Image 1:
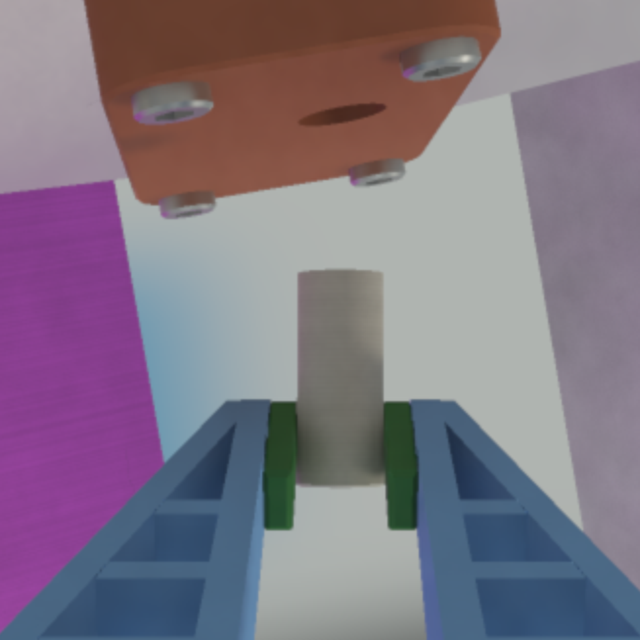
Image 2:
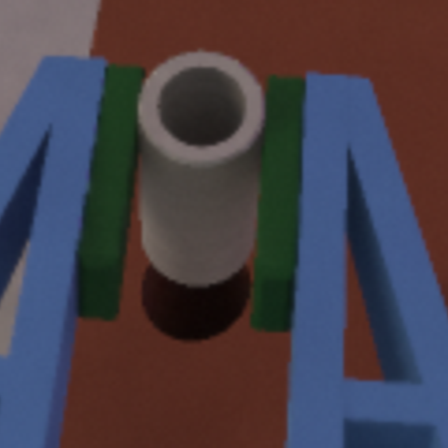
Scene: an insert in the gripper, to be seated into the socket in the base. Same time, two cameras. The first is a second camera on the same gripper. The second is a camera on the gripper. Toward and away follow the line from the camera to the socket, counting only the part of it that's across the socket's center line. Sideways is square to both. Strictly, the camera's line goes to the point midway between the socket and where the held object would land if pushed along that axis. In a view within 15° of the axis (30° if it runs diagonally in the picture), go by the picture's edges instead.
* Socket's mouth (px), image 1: (342, 114)
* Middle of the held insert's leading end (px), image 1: (340, 273)
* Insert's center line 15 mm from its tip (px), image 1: (340, 440)
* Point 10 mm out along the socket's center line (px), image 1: (361, 221)
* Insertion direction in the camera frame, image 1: [-0.18, -0.98, 0.07]
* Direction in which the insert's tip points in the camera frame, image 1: [0.00, -1.00, 0.07]
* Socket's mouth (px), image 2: (195, 287)
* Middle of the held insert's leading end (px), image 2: (198, 231)
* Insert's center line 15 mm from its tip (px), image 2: (201, 135)
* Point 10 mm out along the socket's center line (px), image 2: (172, 232)
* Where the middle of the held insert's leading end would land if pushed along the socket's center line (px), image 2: (231, 312)
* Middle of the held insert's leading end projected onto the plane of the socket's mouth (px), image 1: (312, 116)
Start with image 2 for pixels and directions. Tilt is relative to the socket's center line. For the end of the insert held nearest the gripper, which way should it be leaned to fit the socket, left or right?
left
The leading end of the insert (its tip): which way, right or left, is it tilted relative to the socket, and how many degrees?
Left, 9°
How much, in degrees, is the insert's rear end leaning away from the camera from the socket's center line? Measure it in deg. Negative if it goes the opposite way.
-5
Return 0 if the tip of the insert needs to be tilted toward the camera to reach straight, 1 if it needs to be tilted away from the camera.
0
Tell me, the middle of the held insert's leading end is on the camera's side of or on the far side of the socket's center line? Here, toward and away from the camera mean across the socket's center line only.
Camera's side
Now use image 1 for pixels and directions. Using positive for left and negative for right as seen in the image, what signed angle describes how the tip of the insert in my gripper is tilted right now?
-10°
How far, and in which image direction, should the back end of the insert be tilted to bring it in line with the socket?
10° to the right
